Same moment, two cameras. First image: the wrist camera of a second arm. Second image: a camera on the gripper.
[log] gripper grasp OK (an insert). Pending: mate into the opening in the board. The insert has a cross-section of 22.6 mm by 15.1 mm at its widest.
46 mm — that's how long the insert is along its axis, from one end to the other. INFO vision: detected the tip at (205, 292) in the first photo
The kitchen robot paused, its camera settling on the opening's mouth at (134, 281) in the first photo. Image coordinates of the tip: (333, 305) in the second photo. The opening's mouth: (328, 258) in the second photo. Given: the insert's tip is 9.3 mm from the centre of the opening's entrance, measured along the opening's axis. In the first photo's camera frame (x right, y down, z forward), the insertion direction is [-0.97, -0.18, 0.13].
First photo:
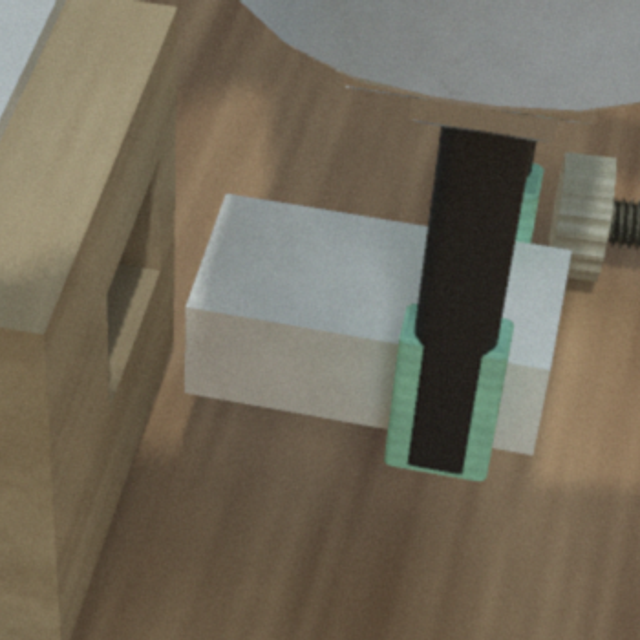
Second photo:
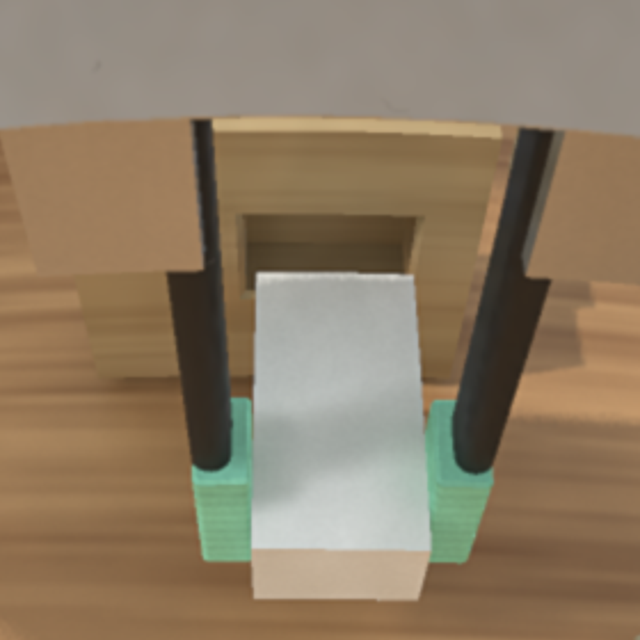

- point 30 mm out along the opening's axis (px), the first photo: (360, 319)
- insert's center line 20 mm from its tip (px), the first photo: (355, 318)
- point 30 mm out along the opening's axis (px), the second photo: (332, 416)
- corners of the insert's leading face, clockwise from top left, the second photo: (256, 272), (413, 275), (404, 337), (258, 334)
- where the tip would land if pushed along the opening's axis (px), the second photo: (331, 259)
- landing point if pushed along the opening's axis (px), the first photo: (136, 280)
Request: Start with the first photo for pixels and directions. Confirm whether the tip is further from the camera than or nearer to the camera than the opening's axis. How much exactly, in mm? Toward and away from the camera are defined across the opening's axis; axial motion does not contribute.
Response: 0.7 mm further
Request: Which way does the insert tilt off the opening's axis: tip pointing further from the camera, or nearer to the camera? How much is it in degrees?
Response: 0°
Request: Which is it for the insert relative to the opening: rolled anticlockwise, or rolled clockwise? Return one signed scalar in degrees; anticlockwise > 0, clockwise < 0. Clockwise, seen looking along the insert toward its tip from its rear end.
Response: 0
